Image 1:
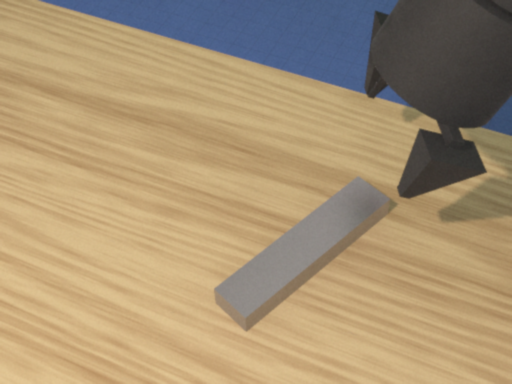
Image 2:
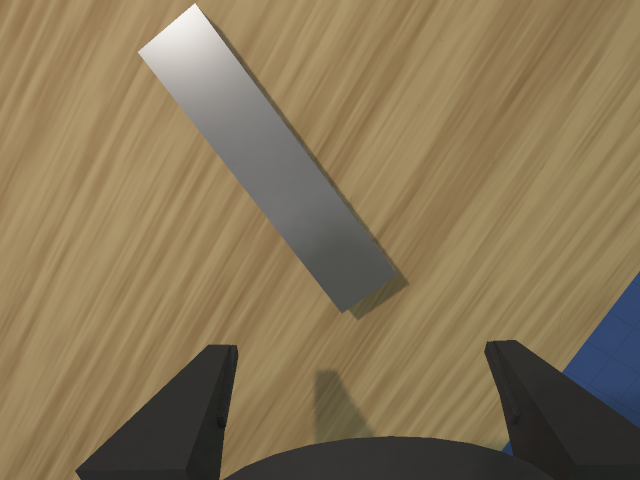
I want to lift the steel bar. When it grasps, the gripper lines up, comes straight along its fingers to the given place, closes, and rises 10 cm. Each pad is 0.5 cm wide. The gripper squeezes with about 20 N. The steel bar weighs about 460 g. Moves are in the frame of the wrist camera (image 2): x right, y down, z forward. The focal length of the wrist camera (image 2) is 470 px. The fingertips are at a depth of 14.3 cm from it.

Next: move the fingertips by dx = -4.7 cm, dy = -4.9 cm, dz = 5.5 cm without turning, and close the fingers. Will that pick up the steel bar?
No
